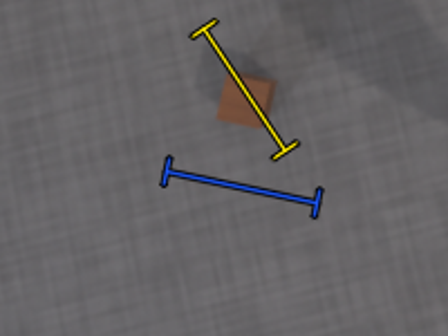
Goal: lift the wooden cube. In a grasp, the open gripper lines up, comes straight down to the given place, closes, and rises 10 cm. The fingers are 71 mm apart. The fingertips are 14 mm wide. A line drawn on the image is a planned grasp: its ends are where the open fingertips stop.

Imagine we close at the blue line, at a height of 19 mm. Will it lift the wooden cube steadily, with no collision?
No.
